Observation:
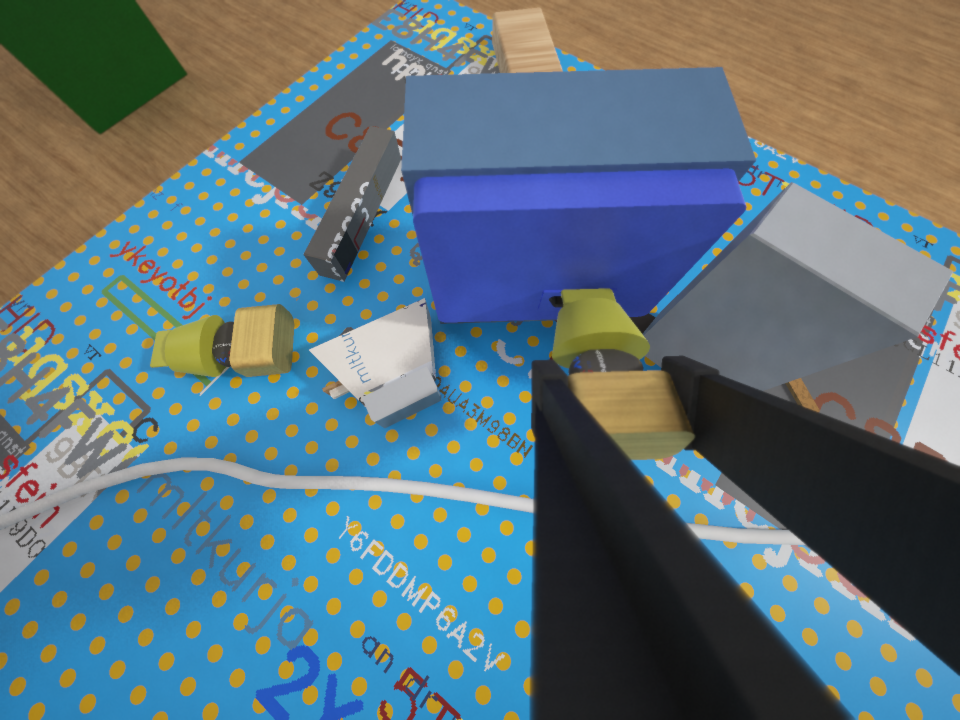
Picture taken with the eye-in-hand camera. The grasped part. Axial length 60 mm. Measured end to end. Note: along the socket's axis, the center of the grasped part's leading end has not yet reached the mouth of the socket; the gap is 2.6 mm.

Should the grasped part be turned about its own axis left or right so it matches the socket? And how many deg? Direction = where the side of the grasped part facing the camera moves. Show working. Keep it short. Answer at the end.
Across its tip, its midline runs from (560, 295) to (608, 294)
Matched to the socket, that would run from (560, 295) to (608, 294)
So it's rolled about 0°
So: 0 degrees

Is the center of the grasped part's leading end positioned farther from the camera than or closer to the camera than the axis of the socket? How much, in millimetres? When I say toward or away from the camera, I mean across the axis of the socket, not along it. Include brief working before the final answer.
Tip at (584, 295), socket at (575, 301)
Gap along the axis ≈ 2.6 mm
Pushed straight in, it lands at (583, 289)
Its miss has a component of 10.8 px closer to the camera
Scale that way ≈ 1.21 px/mm
Offset = 10.8 / 1.21 = 8.9 mm
So: Closer, 8.9 mm

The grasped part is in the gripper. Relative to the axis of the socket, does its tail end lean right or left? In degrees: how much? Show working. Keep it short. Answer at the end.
Tip at (584, 295)
50 mm back along its center line: (617, 413)
If it were straight, that would be at (603, 429)
The difference has a component of 14.8 px right
At about 3.39 px/mm, that's 14.8 / 3.39 = 4.4 mm
Its tail end leans asin(4.4 / 50) = 5° that way, so its tip points left
So: Right, 5 degrees

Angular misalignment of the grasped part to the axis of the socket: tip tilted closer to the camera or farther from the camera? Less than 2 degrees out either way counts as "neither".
Farther

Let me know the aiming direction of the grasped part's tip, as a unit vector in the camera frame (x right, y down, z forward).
[-0.02, -0.80, 0.60]

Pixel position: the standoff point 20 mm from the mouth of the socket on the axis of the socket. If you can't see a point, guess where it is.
(581, 347)

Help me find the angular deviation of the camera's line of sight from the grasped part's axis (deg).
46 degrees

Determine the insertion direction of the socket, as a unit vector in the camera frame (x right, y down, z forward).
[-0.03, -0.94, 0.33]
